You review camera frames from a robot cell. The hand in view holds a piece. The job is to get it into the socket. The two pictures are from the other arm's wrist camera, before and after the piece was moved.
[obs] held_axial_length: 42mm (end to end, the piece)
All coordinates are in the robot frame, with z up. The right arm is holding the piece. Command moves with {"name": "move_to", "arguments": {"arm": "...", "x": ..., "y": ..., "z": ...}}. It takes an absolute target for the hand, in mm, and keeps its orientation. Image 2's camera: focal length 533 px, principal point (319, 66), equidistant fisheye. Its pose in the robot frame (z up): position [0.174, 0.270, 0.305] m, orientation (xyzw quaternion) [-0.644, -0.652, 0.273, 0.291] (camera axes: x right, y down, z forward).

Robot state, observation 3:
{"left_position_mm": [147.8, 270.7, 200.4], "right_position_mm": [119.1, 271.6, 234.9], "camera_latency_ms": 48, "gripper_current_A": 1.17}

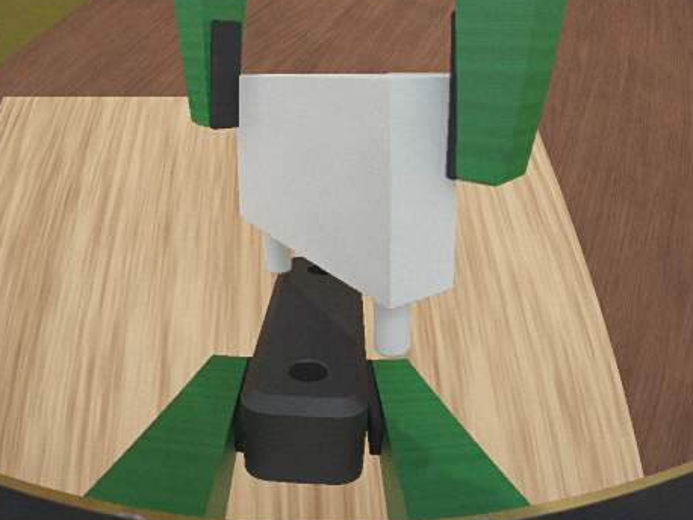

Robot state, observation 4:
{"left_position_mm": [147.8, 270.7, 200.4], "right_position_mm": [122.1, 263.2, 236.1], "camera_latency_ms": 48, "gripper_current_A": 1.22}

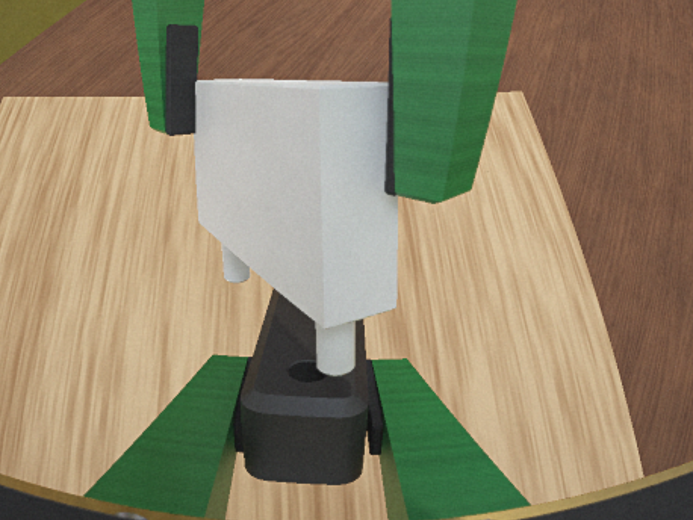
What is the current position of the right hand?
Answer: [122.1, 263.2, 236.1]
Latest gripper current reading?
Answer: 1.22 A
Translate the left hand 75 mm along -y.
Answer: {"name": "move_to", "arguments": {"arm": "left", "x": 147.8, "y": 195.7, "z": 200.4}}
